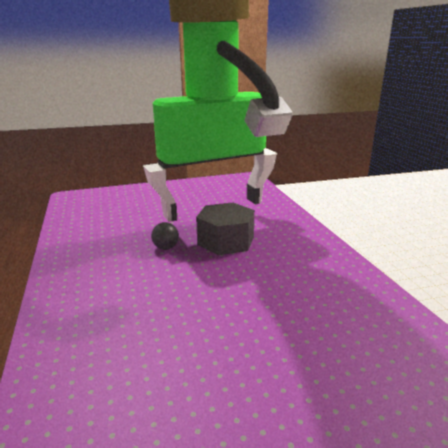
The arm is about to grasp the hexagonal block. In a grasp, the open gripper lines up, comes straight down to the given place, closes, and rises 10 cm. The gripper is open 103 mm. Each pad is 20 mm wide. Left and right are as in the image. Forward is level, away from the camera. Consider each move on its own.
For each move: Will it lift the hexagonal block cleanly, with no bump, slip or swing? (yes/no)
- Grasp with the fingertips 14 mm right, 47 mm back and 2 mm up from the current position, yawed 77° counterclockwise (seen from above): yes
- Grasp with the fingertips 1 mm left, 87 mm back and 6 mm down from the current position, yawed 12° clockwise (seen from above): no
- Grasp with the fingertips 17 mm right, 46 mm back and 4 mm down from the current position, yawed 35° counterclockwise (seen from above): yes
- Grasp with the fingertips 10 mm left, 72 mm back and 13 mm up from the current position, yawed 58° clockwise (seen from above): no
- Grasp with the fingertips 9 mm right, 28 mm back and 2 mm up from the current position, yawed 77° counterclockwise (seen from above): yes
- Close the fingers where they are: no
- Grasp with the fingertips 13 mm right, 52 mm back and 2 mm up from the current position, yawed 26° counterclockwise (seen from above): yes
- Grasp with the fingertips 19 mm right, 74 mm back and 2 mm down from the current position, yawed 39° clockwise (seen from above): no
